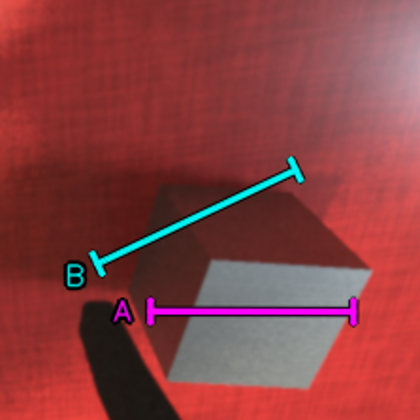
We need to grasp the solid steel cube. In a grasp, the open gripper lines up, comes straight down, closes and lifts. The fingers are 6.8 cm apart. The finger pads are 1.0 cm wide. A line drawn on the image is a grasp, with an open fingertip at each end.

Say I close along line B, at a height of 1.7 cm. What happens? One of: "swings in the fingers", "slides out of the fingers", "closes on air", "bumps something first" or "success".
slides out of the fingers
